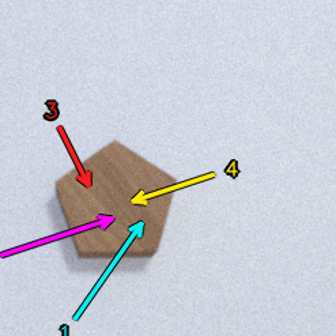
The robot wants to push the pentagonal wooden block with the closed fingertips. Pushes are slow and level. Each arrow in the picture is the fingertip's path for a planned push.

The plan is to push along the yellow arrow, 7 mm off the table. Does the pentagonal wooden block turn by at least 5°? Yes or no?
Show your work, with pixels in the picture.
The push goes from (213, 174) to (133, 200).
In the picture, it goes mostly left.
The center of mass is at (115, 204).
The push's line passes through the center of mass.
Pushing left, through the center of mass, slides it with almost no turn.
Answer: No
